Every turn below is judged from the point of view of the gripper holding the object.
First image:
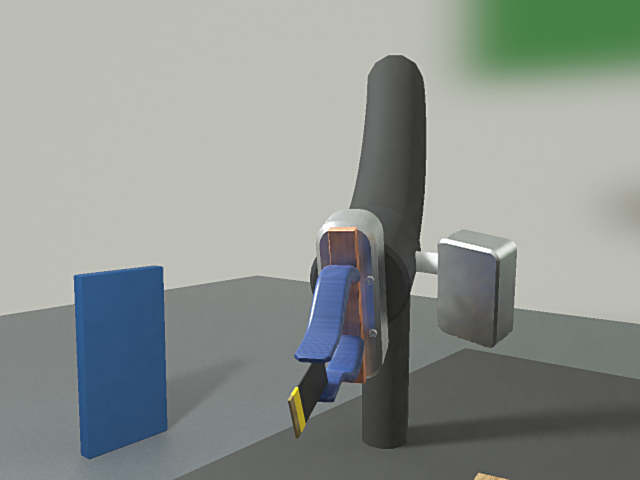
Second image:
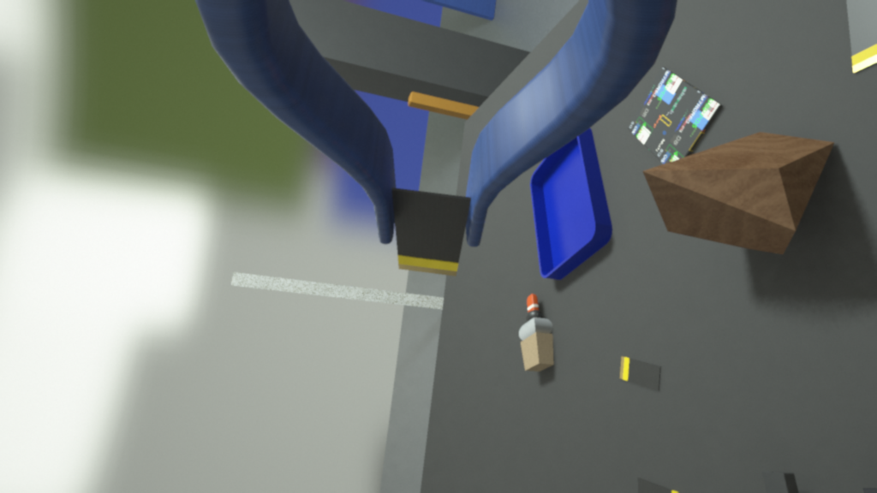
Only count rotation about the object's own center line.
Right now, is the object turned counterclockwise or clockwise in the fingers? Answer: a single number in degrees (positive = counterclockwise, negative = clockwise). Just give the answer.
-6
